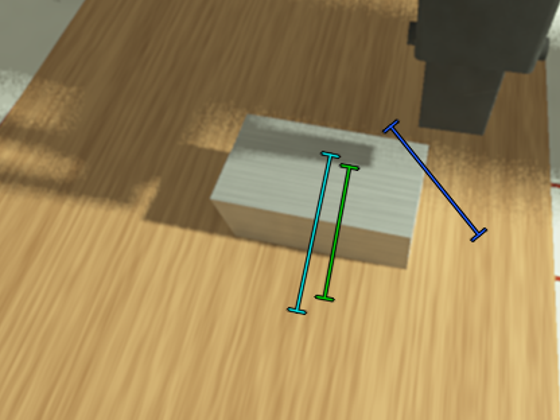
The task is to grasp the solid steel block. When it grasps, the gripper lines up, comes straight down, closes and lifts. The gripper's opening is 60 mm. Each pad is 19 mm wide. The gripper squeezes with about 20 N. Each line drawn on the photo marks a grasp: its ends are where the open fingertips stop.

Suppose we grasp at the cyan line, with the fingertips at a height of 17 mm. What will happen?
A finger hits the solid steel block on the way in.
